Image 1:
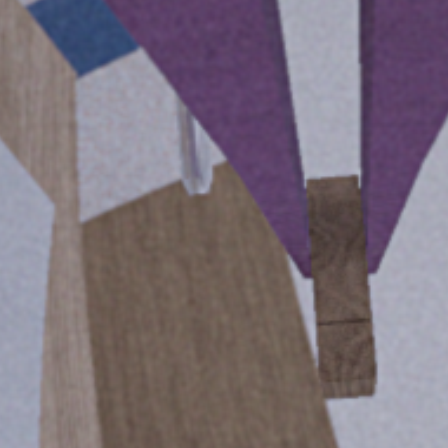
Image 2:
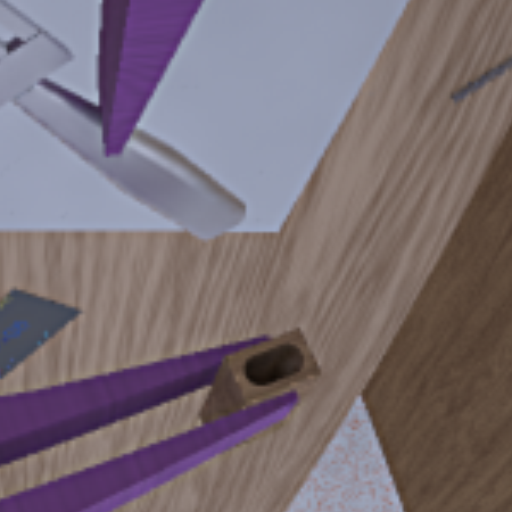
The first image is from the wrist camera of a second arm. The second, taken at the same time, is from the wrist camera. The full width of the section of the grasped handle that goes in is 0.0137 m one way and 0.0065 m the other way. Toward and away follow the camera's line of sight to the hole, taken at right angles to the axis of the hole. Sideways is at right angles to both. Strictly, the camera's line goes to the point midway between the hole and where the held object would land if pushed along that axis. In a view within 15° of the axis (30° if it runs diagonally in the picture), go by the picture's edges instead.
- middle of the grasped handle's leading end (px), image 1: (198, 193)
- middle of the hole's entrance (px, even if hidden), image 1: (333, 195)
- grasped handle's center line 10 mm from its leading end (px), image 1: (195, 155)
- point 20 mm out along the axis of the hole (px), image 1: (328, 130)
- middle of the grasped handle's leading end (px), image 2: (225, 223)
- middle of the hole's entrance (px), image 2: (274, 364)
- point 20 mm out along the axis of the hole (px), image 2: (292, 333)
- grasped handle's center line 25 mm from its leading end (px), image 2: (186, 196)
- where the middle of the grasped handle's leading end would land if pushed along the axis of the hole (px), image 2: (222, 234)
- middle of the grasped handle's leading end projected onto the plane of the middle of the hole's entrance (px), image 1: (198, 213)
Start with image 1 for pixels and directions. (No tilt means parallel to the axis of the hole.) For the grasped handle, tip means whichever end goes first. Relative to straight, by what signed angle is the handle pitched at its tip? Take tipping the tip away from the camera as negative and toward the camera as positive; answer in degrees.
-31°
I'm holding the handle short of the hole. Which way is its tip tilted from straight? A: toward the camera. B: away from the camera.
B
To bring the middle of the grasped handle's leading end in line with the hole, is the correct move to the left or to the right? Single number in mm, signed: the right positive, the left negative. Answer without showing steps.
+34.0
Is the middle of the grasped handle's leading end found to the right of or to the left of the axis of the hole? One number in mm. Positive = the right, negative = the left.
-34.0
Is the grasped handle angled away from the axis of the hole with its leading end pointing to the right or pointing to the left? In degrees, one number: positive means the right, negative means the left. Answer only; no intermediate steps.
+3
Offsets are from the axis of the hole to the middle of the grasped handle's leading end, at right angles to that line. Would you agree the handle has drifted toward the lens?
No
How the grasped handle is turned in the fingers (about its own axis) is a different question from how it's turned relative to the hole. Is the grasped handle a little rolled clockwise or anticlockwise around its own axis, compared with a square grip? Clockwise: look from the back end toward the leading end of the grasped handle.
anticlockwise
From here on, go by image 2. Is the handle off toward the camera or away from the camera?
away from the camera
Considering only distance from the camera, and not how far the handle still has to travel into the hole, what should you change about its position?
Move it closer to the camera
